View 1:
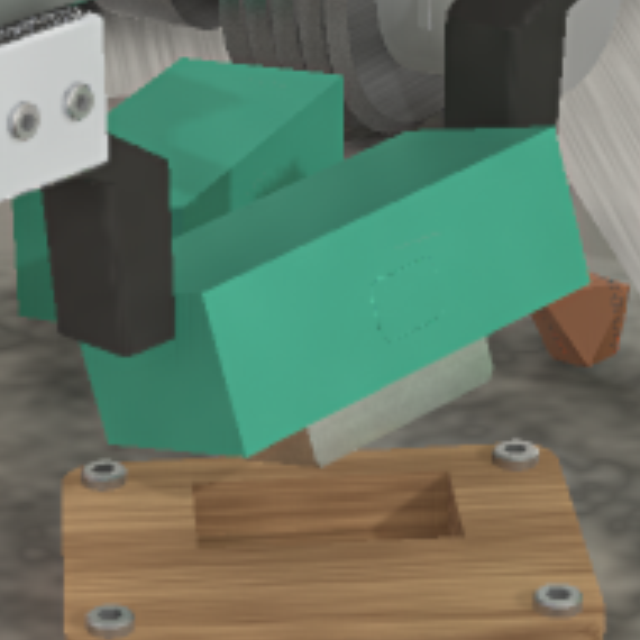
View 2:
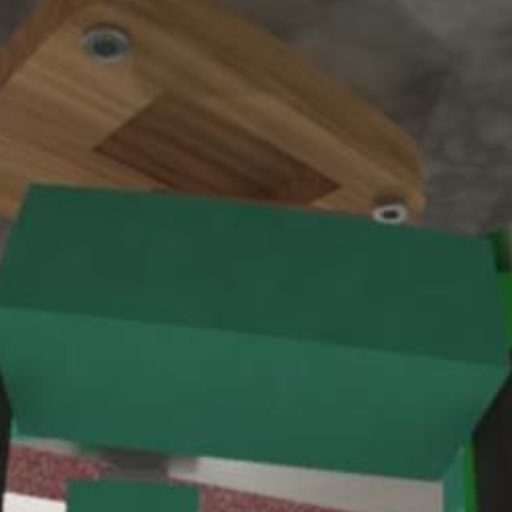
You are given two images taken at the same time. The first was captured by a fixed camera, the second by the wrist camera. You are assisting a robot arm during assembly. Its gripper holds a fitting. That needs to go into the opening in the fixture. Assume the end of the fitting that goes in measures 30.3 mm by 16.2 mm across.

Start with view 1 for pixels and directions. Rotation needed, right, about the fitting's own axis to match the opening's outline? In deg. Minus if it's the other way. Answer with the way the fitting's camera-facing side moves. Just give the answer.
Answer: -38

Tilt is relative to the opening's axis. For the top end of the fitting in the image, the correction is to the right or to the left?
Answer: right

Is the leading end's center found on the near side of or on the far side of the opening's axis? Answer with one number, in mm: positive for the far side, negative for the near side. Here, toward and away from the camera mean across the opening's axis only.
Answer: +2

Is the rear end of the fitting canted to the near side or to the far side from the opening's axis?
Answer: far side

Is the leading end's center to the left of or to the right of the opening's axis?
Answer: right

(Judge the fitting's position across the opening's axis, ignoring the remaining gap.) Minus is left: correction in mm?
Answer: -5 mm

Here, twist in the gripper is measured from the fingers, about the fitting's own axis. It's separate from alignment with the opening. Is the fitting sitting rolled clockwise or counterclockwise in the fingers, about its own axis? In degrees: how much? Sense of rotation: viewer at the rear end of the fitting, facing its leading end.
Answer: clockwise, 5 degrees
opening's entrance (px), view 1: (325, 509)
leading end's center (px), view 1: (365, 420)
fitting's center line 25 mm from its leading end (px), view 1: (316, 230)
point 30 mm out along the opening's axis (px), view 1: (323, 288)
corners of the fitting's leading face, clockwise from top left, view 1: (241, 460), (407, 375), (489, 380), (321, 467)
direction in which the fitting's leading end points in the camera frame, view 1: [0.28, 0.90, 0.34]
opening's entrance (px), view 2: (220, 166)
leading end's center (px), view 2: (255, 239)
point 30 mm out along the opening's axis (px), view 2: (212, 358)
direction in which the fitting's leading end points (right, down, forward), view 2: [0.08, -0.84, 0.54]
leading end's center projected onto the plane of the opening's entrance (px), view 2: (256, 175)
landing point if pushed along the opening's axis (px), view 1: (365, 500)

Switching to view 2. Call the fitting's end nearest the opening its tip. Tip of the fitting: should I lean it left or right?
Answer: Left.
